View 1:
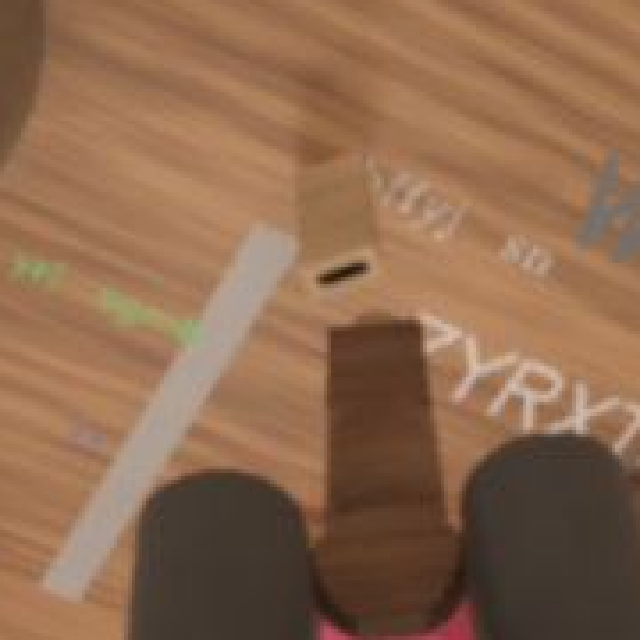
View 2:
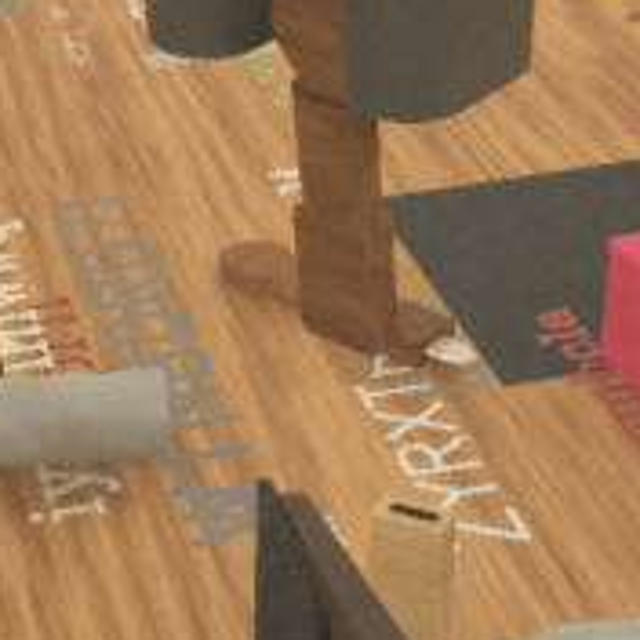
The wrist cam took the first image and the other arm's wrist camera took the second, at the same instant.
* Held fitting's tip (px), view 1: (374, 313)
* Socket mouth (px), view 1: (342, 273)
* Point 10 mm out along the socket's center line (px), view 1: (347, 321)
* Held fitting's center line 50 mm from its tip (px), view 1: (390, 613)
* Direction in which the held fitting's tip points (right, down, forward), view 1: [0.05, -0.34, 0.94]
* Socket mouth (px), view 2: (413, 512)
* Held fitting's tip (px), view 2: (354, 382)
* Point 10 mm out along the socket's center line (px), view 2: (416, 442)
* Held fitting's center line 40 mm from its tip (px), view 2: (332, 69)
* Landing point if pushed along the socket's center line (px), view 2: (351, 535)
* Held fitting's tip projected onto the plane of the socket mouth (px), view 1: (360, 210)

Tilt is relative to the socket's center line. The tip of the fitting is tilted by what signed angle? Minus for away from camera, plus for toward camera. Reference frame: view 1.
-9°

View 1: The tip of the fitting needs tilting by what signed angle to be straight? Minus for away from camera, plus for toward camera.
+9°

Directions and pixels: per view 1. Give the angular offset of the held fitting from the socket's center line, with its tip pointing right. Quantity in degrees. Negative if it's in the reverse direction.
2

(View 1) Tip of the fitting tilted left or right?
Right

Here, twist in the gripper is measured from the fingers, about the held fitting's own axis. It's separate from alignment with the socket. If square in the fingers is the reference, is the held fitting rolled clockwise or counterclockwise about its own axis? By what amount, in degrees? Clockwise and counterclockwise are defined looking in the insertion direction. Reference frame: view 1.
0°

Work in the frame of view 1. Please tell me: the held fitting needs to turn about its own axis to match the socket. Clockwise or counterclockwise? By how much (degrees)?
Counterclockwise, 14°

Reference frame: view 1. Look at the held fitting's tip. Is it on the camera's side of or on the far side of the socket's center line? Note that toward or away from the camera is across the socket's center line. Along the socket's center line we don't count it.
Camera's side

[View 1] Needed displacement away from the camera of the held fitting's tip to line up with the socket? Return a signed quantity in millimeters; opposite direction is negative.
8

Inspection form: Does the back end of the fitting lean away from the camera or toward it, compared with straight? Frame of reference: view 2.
The back end leans 8° toward the camera.

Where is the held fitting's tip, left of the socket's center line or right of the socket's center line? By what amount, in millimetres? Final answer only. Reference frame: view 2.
Left, 7 mm

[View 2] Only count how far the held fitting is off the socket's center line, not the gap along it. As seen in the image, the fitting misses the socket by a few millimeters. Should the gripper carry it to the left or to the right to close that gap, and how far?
To the right, 7 mm
